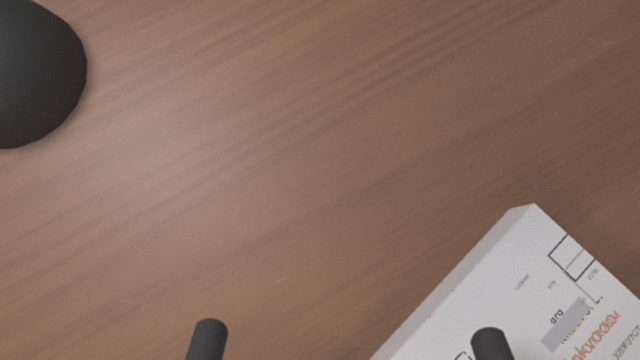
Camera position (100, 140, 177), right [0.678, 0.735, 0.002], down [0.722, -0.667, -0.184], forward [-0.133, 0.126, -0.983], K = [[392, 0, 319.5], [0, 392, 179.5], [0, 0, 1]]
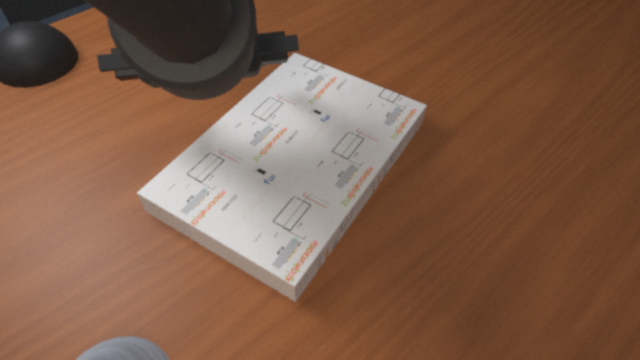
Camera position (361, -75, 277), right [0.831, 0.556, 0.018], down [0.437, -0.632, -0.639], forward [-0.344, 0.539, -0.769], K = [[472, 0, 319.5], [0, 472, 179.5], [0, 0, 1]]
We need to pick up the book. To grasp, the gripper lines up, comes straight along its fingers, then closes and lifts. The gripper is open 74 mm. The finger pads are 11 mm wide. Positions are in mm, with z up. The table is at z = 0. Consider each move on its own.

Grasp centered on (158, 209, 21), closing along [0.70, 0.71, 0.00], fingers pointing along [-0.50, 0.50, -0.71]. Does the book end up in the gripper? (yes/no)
no

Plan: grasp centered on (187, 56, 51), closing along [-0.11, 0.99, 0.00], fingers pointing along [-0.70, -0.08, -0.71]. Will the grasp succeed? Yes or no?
No
